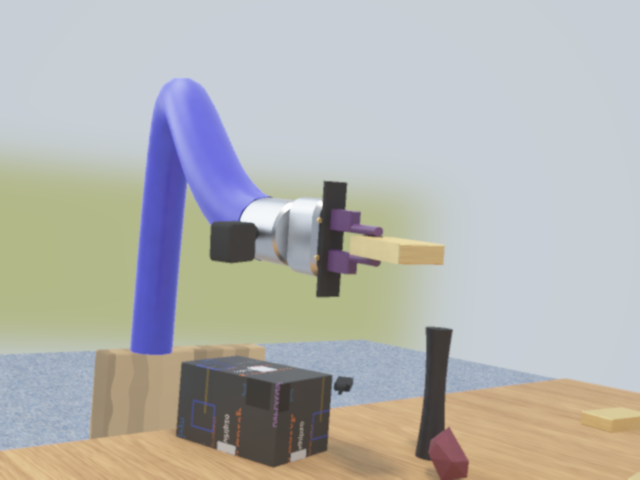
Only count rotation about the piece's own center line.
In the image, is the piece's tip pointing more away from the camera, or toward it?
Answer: Toward
